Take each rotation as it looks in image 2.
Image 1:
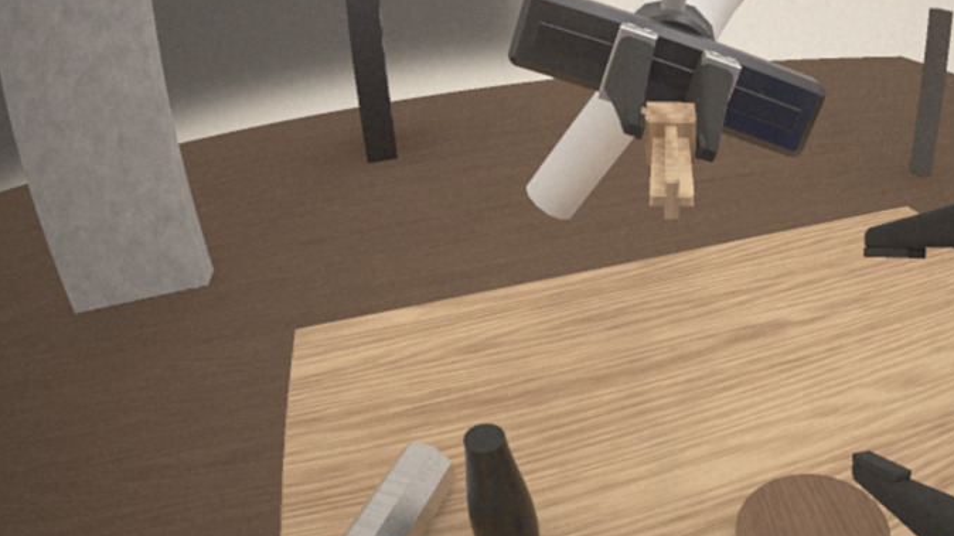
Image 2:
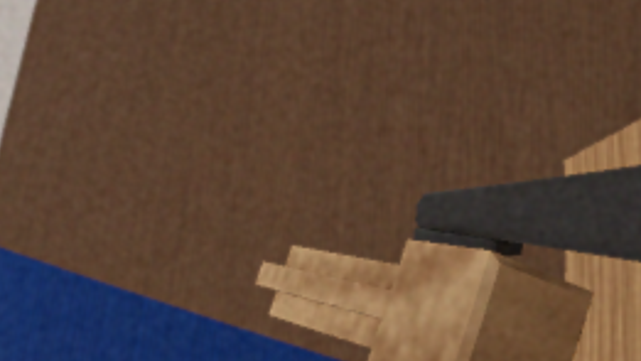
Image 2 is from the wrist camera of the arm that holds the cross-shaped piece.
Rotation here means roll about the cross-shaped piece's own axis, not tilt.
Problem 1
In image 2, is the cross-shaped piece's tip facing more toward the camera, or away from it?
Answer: away
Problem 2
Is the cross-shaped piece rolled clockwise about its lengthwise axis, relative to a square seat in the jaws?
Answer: yes
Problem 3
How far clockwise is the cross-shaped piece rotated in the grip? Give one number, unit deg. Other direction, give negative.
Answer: 19
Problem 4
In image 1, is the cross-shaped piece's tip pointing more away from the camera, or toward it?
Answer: toward
